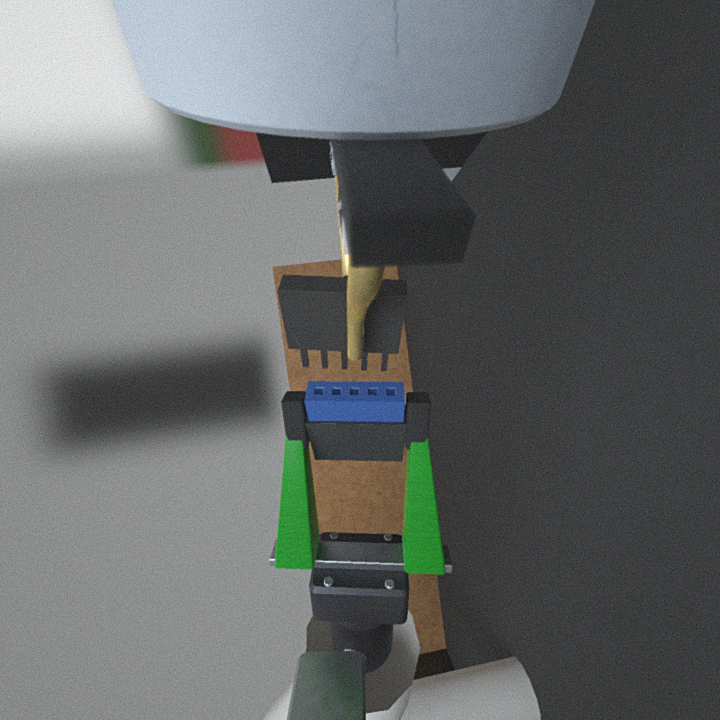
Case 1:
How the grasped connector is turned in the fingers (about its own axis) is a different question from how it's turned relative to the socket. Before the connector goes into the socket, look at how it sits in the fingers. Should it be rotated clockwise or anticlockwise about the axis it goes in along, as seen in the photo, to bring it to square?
It should be rotated anticlockwise.

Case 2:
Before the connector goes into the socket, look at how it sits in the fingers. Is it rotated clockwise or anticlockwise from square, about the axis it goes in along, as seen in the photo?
It's rotated clockwise from square.

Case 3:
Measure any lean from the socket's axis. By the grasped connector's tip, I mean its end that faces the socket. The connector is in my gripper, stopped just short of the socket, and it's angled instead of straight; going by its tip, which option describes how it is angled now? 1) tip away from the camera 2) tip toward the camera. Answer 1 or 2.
1

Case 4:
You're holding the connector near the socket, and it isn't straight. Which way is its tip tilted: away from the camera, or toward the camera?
away

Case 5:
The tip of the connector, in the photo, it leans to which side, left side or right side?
left

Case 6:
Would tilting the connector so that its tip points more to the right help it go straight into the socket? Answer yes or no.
yes

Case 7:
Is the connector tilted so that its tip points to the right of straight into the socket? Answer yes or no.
no

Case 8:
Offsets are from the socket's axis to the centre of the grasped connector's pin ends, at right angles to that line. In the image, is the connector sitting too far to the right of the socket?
No

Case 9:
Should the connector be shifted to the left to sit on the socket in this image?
No

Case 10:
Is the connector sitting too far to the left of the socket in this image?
Yes
